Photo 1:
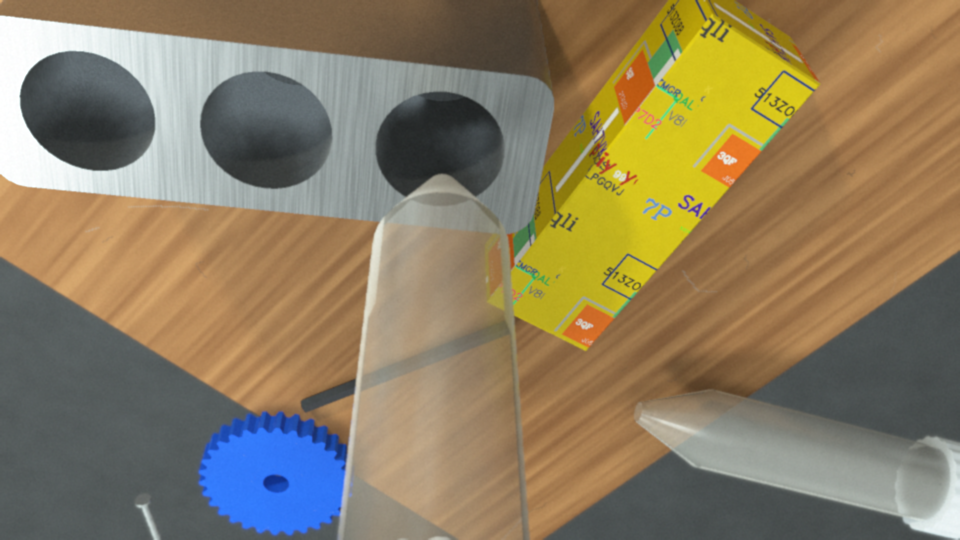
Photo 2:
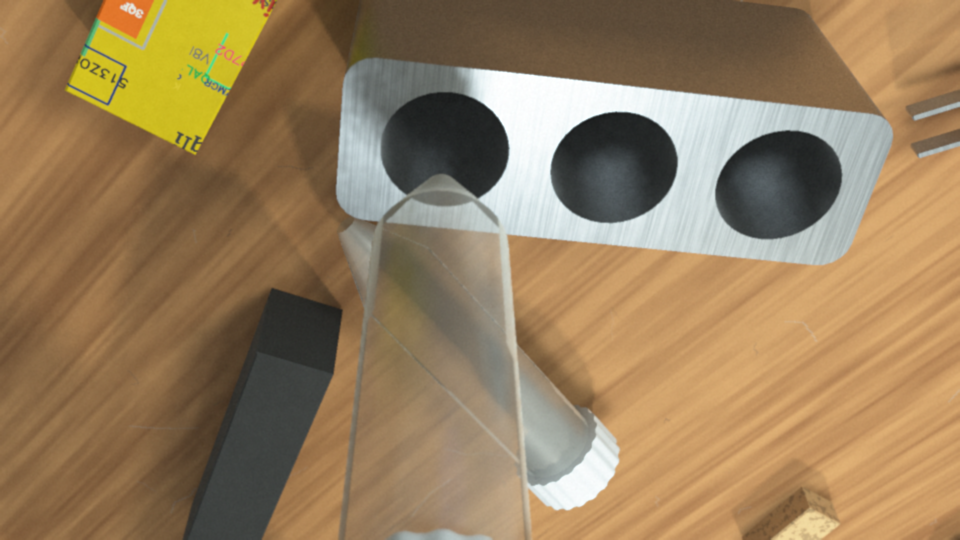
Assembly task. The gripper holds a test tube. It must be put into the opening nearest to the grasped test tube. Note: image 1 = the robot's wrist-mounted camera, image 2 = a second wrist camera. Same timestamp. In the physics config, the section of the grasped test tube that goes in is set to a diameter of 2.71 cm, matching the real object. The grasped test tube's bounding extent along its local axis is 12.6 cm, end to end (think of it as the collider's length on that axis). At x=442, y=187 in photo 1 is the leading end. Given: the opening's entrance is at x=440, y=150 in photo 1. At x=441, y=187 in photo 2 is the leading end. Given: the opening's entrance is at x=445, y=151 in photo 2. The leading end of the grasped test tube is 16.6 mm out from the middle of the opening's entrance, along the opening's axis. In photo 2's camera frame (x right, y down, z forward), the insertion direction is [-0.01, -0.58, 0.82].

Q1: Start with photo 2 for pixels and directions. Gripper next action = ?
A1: It's lined up and straight, so push it straight in.
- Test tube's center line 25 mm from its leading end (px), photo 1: x=440, y=252
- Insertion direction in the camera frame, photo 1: [-0.01, -0.58, 0.81]
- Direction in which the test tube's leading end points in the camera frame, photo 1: [-0.01, -0.59, 0.81]
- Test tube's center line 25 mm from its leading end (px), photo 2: x=440, y=251
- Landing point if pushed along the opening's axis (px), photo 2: x=441, y=151
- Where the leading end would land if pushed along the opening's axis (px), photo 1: x=443, y=150
